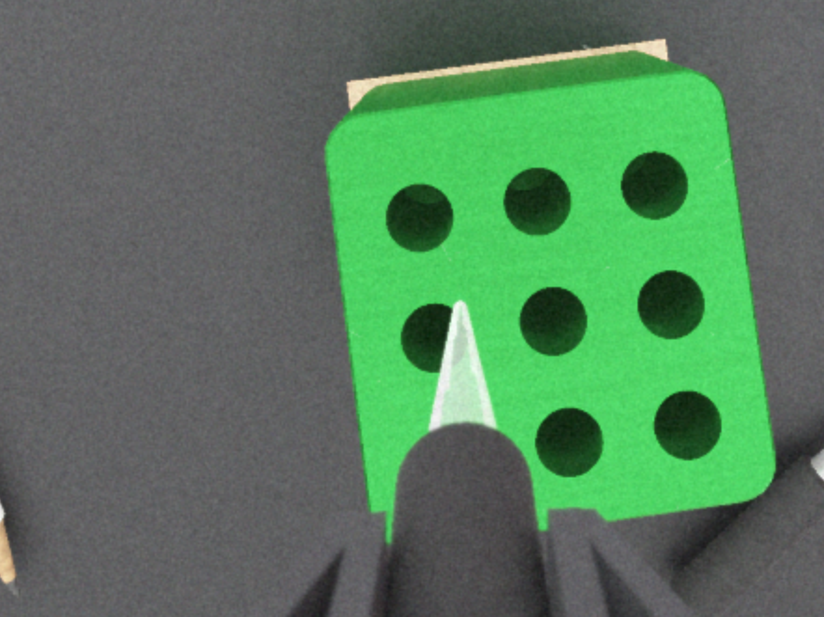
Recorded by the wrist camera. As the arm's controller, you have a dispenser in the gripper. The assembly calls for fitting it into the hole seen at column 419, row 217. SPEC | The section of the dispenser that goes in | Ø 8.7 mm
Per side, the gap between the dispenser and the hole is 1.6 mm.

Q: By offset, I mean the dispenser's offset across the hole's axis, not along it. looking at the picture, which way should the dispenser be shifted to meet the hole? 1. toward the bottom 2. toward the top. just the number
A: 2
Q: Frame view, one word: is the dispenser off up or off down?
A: down
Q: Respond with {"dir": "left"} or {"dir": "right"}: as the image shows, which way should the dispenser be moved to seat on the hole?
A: {"dir": "left"}
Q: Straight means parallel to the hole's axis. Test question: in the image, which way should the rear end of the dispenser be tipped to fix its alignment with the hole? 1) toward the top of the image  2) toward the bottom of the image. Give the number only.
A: 1
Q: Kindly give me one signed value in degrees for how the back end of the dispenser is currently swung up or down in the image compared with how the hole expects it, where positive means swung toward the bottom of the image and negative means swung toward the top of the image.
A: +5°
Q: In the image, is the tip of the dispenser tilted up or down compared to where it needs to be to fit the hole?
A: up
